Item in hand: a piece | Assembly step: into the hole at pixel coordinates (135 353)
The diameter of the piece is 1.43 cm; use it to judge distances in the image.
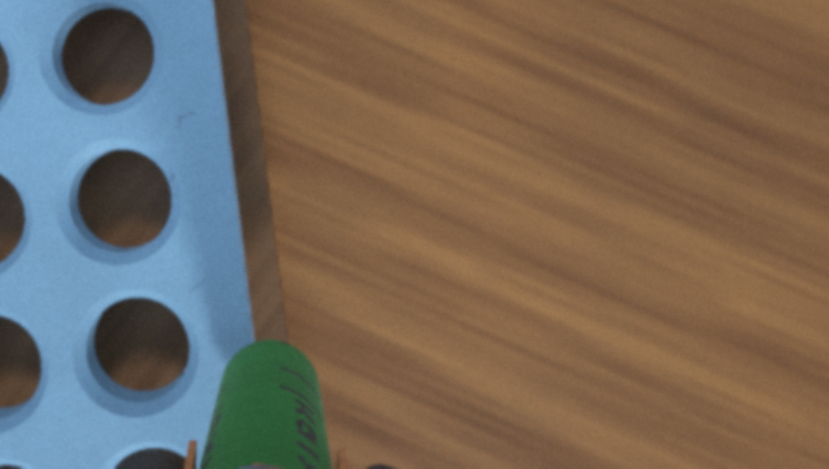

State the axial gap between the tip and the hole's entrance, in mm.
4.8 mm
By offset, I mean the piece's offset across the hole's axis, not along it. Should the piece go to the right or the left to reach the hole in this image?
The left
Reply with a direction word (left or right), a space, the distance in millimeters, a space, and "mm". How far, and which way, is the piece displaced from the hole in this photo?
right 20.6 mm
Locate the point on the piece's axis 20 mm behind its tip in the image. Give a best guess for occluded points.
(266, 456)
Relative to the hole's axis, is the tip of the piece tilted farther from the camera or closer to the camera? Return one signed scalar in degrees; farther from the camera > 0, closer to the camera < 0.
0
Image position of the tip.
(270, 388)
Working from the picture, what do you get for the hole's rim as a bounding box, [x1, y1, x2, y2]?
[82, 299, 188, 406]
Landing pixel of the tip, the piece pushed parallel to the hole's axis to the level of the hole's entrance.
(270, 376)
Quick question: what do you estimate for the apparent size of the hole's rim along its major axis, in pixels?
107 px
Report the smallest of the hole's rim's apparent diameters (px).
105 px
